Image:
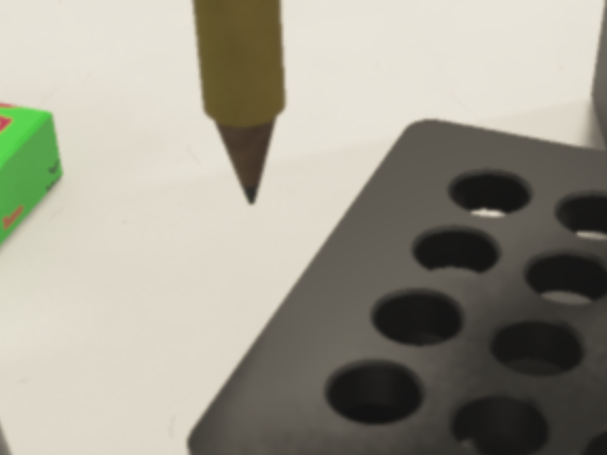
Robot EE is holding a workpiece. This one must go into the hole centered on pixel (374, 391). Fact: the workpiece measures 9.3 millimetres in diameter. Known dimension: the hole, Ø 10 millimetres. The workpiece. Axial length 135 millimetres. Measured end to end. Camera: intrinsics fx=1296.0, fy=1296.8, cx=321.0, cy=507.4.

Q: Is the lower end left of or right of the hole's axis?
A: Left
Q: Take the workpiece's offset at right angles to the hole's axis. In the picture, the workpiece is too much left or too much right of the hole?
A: Too much left
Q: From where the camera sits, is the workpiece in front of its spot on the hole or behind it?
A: behind
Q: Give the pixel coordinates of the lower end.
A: x=251, y=202
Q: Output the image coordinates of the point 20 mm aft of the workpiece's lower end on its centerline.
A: x=239, y=39
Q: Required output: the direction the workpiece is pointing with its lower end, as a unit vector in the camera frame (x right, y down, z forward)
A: [0.03, 0.69, 0.72]
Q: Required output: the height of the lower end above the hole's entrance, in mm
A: 7.2 mm
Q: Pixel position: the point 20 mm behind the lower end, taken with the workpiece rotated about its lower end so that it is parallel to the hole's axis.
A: x=242, y=38
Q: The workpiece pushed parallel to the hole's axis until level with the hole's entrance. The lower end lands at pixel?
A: x=254, y=255
